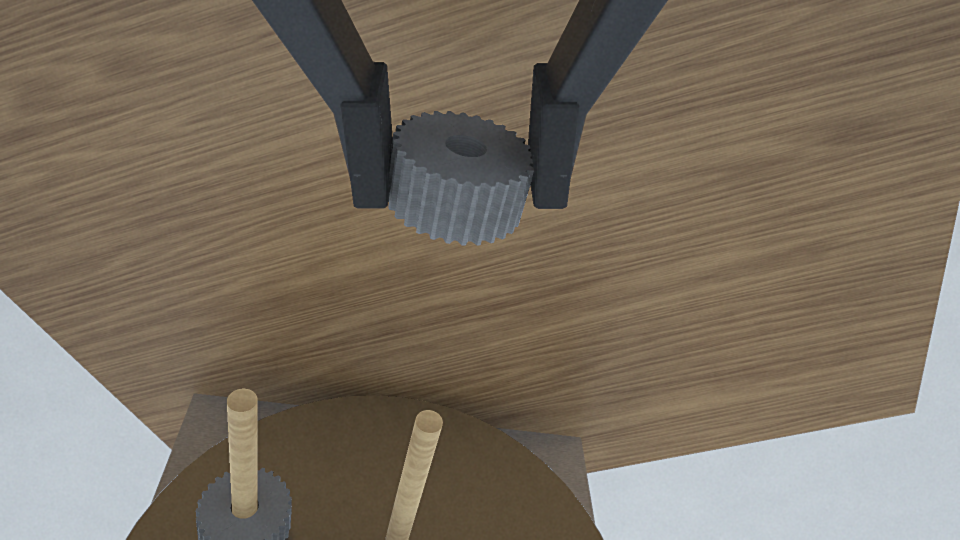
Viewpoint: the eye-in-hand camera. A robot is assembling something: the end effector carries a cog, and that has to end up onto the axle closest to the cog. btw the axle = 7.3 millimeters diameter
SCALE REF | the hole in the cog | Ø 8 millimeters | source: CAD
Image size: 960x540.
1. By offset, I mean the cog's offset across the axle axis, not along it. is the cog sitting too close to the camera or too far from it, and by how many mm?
too far from the camera, 1.7 mm
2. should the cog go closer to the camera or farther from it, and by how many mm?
closer to the camera, 1.7 mm
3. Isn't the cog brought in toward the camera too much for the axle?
No
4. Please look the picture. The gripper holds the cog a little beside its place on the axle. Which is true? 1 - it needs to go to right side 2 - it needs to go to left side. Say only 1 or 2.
1
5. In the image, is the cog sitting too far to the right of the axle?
No
